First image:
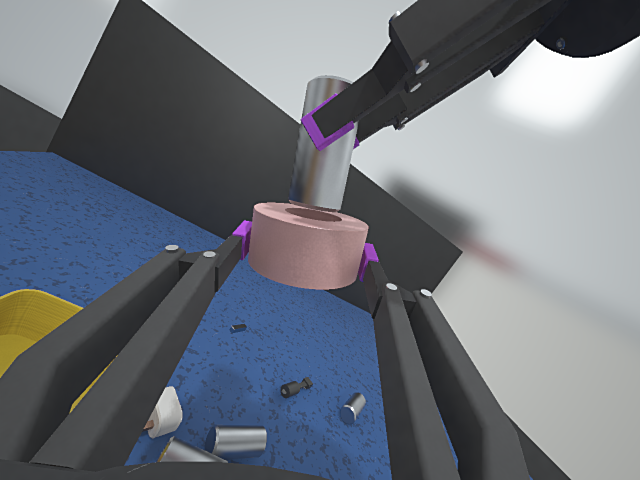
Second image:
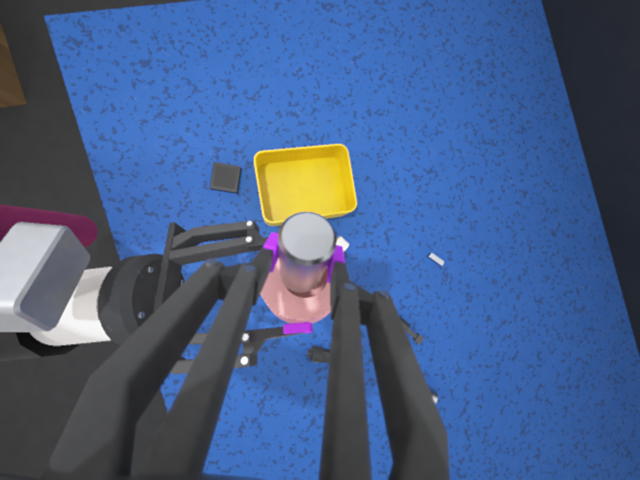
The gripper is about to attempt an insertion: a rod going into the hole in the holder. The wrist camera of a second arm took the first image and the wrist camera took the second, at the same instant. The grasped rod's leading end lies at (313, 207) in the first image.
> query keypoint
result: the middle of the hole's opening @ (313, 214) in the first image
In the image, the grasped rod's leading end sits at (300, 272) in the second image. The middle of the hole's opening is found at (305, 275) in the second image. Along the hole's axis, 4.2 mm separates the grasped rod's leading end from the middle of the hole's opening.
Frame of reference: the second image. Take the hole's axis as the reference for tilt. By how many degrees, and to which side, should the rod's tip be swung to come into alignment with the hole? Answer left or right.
3.9 degrees, right
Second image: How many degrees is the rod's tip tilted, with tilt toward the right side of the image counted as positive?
-3.9°
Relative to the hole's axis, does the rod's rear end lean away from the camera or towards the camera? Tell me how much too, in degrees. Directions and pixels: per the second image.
0.5 degrees towards
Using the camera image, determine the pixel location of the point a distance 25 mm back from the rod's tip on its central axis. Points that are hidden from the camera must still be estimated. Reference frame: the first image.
(322, 161)
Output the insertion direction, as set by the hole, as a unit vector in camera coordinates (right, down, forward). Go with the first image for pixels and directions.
[-0.18, 0.95, 0.26]
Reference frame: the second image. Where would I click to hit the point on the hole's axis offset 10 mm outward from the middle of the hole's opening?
(305, 270)
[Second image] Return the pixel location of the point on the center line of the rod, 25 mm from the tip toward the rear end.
(303, 260)
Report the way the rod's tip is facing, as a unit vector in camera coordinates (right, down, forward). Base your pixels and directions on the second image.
[-0.13, 0.41, 0.90]
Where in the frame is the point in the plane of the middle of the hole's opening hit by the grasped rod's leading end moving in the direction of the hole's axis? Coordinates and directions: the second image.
(301, 274)
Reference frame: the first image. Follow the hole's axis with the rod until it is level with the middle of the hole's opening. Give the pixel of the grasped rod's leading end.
(312, 214)
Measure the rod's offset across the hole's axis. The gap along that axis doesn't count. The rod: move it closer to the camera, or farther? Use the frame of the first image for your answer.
Farther
